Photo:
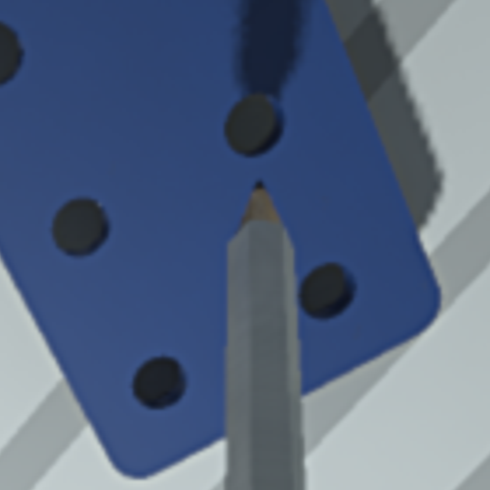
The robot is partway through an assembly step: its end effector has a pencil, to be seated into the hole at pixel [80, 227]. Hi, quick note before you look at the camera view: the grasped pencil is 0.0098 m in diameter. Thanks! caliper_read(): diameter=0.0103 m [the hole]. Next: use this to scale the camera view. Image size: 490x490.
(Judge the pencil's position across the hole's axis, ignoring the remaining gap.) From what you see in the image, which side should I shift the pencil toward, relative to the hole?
The left
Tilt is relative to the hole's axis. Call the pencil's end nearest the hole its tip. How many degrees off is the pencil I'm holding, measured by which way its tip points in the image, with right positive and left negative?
12.4°
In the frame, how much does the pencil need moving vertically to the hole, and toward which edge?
9.1 mm, toward the bottom edge
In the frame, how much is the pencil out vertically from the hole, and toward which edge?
9.1 mm, toward the top edge
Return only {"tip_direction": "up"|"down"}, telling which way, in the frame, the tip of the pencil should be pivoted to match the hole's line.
{"tip_direction": "down"}
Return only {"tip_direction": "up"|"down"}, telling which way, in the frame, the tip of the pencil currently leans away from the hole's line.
{"tip_direction": "up"}
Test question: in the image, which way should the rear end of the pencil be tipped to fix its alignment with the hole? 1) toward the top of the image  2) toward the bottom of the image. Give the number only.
1
